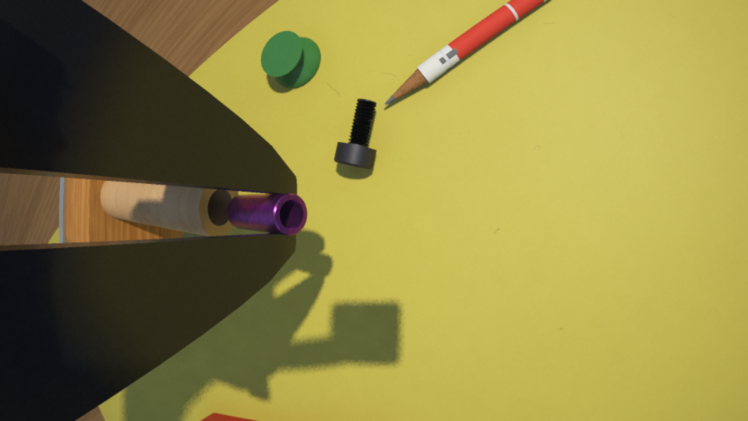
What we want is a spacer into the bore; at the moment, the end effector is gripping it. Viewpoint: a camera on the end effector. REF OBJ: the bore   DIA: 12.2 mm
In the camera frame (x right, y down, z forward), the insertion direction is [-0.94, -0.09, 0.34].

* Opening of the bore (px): [220, 207]
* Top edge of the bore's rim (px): [222, 188]
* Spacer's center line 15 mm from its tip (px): [267, 213]
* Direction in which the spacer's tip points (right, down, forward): [-0.75, -0.03, 0.66]
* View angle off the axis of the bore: 46.9 degrees
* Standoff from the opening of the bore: 10 mm
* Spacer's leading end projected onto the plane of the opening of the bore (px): [220, 209]
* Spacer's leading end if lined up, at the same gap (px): [242, 209]
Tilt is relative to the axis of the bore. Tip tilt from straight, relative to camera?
21.7° away from the camera.
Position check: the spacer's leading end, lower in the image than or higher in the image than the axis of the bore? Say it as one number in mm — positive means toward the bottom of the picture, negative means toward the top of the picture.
1
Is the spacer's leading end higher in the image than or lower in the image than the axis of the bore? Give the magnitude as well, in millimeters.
1 mm lower
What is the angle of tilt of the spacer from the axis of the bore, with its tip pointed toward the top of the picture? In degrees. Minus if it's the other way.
-1.7
